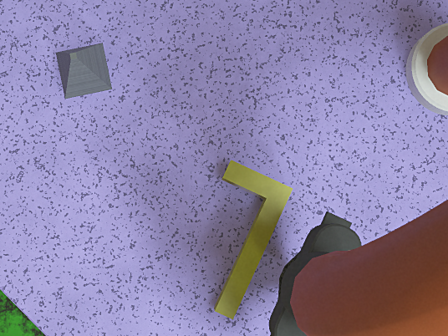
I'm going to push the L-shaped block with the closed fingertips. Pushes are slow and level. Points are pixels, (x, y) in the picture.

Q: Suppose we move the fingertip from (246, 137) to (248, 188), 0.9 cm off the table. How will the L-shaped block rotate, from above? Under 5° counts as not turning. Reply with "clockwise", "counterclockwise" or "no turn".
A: no turn
